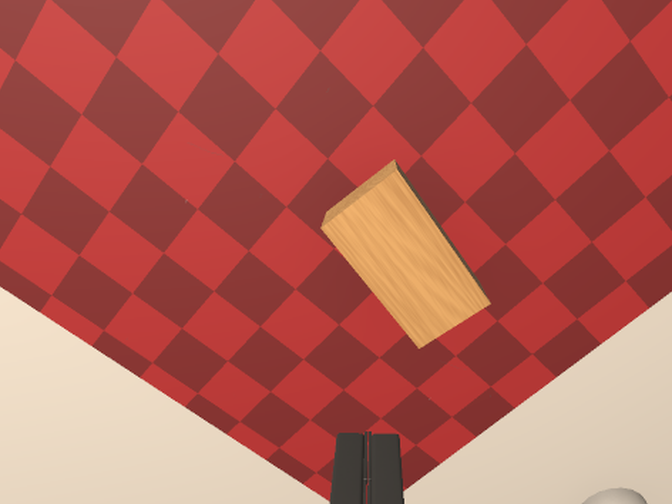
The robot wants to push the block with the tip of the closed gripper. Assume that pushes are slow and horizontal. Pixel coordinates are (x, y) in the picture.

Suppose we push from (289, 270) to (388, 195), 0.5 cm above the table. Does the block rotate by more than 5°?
Yes
